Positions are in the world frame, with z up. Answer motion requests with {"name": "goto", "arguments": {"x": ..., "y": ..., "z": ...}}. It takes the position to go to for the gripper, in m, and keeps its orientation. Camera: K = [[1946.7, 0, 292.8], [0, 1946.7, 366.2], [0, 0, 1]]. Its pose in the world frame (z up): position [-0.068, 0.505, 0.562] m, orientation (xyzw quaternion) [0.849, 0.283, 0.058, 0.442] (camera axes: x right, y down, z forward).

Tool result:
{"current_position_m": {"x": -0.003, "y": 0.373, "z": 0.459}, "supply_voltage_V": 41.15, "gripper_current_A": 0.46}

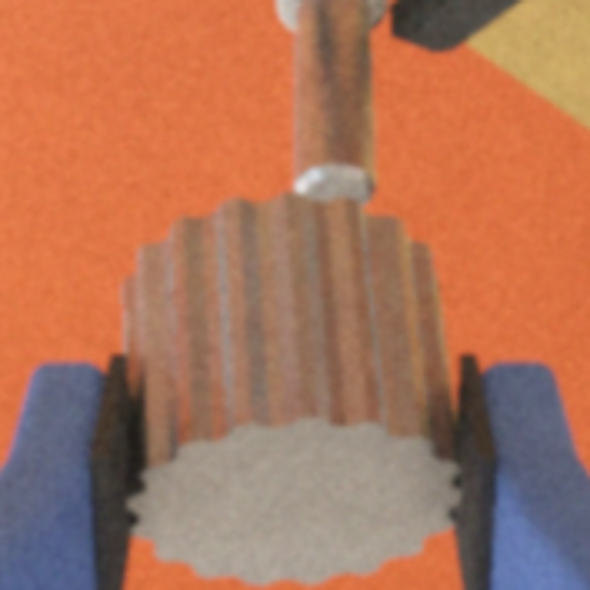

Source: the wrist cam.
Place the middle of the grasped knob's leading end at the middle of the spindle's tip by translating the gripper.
{"name": "goto", "arguments": {"x": -0.001, "y": 0.376, "z": 0.447}}
